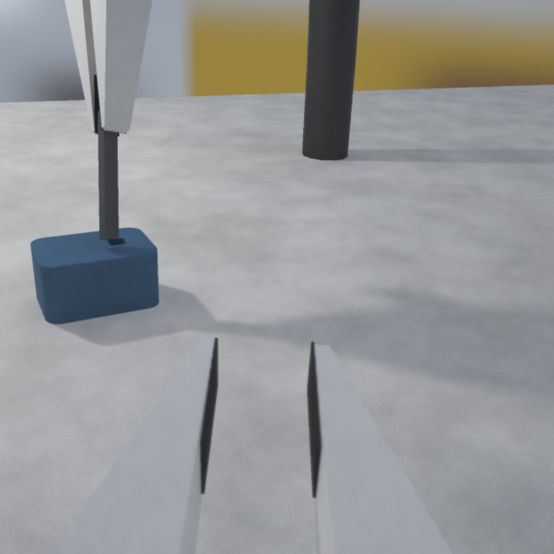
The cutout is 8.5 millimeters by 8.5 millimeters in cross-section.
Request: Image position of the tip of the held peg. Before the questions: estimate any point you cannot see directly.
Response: (109, 239)

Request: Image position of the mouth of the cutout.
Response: (116, 241)

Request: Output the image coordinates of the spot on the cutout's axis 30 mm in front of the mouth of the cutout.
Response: (113, 184)

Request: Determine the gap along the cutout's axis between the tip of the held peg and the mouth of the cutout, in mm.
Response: 5 mm

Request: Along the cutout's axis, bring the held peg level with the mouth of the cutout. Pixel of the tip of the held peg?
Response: (109, 248)

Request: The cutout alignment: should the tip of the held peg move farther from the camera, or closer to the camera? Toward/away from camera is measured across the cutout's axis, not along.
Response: Farther

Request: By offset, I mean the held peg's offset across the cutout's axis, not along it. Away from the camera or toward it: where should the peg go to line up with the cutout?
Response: Away from it

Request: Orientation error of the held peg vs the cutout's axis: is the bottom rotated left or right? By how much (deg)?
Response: Left, 3 degrees

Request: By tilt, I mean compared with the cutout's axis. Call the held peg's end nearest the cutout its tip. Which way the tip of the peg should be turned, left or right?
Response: It should be turned to the right.

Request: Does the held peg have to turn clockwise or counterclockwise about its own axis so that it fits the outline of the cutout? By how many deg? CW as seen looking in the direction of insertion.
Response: Unclear from this view: somewhere between 23 degrees clockwise and 8 degrees counterclockwise. I'd look again from closer, or from another side.

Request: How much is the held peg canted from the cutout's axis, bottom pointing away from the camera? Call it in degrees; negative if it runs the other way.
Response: -25

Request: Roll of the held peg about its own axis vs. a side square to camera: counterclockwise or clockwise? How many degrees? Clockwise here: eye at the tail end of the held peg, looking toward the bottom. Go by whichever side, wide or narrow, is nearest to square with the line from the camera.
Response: Hard to tell from this view: probably between 7 degrees counterclockwise and 38 degrees counterclockwise. A closer look or another angle would help.

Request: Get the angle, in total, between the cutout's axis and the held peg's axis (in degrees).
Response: 25 degrees
